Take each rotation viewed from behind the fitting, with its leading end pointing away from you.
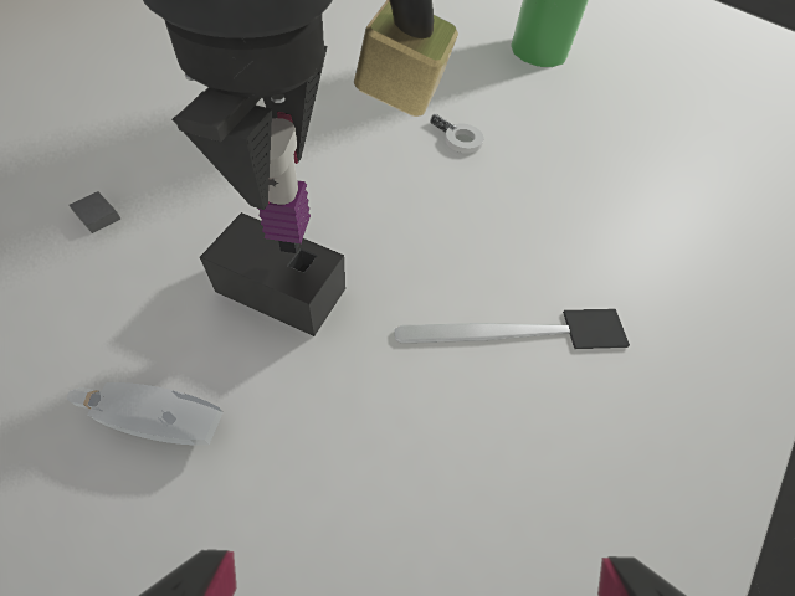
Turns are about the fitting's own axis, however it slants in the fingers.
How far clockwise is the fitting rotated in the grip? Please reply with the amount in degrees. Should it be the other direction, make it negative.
-10.1

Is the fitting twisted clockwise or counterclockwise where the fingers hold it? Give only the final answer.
counterclockwise
